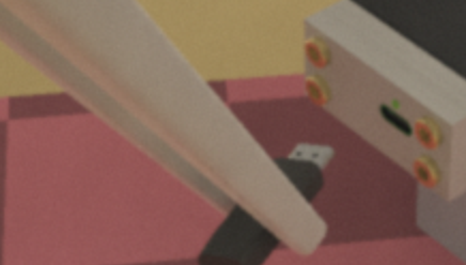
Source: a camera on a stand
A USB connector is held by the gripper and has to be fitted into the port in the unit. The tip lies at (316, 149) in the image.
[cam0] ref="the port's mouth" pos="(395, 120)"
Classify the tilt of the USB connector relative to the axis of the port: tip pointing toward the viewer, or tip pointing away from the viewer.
away

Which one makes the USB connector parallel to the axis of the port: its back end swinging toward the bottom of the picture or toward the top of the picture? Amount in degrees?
up, 17°

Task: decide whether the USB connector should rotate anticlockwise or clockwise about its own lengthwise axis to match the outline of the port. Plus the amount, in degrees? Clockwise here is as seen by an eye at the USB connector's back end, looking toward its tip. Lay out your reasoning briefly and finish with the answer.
Across its tip, its midline runs from (298, 147) to (334, 151)
Matched to the port, that would run from (297, 143) to (335, 156)
So it's rolled about 16° anticlockwise
Answer: clockwise, 16°

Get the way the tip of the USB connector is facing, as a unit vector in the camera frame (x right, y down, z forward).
[0.41, -0.53, 0.74]

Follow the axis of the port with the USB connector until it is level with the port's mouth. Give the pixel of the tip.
(389, 108)

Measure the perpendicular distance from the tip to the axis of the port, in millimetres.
2.6 mm

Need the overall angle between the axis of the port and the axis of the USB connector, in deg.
22°
